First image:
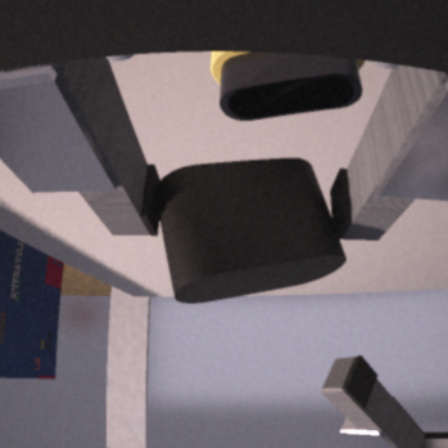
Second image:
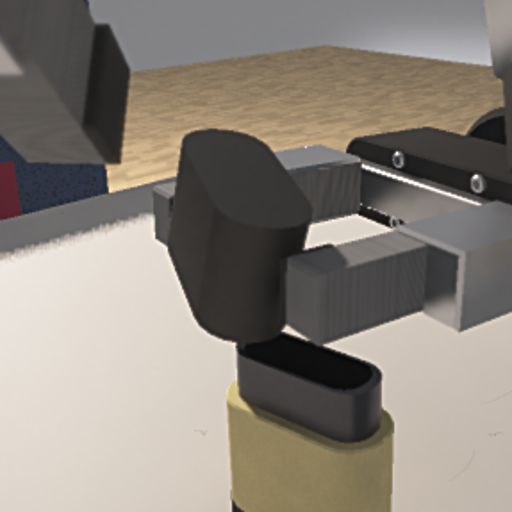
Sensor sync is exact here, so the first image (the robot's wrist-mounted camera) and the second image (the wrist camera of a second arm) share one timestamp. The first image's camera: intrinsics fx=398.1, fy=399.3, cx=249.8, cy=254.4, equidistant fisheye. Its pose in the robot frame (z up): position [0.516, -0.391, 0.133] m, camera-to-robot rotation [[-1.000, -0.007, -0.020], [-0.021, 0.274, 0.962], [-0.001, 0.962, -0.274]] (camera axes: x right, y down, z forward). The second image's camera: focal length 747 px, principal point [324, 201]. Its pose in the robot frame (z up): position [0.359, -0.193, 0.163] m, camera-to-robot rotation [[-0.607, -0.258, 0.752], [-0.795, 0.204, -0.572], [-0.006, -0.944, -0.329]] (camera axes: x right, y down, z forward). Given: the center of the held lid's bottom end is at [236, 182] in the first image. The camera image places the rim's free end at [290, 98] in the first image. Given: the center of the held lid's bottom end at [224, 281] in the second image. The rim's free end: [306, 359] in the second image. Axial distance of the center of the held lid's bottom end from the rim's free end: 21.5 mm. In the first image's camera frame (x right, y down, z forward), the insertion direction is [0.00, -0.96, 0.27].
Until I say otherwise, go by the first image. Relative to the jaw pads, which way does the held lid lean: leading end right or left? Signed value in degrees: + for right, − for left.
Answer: -15

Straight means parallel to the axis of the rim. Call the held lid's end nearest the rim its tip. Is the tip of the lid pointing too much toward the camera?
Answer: No

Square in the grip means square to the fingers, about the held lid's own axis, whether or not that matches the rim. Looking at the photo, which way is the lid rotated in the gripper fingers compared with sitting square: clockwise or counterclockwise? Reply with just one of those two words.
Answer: clockwise

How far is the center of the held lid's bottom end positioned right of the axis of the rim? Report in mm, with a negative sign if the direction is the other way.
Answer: -17

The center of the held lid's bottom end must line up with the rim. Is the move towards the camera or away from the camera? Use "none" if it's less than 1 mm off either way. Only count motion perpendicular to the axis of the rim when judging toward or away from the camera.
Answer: Towards

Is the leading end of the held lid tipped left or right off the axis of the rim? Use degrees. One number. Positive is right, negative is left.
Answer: -15

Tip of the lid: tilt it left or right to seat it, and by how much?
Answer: Right by 15°

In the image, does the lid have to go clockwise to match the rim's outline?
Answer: No.

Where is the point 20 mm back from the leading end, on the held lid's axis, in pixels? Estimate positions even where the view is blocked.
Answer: [253, 240]

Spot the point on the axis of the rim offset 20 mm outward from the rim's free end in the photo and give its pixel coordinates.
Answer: [293, 154]

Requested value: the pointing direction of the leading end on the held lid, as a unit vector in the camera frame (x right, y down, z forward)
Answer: [-0.25, -0.91, 0.34]

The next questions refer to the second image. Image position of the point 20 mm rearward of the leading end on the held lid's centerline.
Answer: [236, 216]

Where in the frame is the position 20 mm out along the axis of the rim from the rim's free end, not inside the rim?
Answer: [305, 292]

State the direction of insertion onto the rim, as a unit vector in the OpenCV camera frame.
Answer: [0.01, 0.94, 0.33]

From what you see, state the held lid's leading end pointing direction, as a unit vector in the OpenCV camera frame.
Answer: [-0.21, 0.86, 0.46]

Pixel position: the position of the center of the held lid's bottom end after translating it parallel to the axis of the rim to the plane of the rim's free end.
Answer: [228, 353]

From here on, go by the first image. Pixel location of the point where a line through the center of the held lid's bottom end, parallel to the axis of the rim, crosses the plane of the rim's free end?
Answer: [237, 124]

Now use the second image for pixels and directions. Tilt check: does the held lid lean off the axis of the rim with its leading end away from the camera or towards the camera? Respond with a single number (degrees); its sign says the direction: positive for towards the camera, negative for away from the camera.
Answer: -10

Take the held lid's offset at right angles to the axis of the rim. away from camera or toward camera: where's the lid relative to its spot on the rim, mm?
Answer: away from camera, 6 mm

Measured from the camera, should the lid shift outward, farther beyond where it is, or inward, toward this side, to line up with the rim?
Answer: Inward
